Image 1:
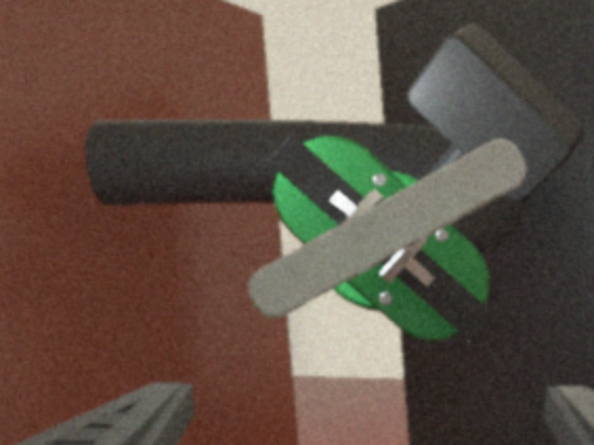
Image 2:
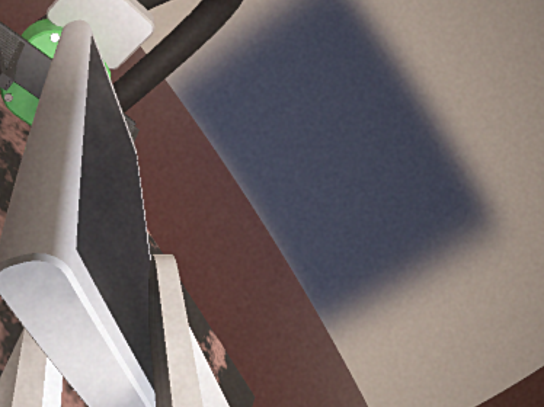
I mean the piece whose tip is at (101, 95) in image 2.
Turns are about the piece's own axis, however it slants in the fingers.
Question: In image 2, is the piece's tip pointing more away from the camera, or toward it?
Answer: Away
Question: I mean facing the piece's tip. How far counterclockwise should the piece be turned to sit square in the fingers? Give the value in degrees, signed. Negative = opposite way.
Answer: 19
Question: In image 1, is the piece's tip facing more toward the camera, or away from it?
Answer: Toward
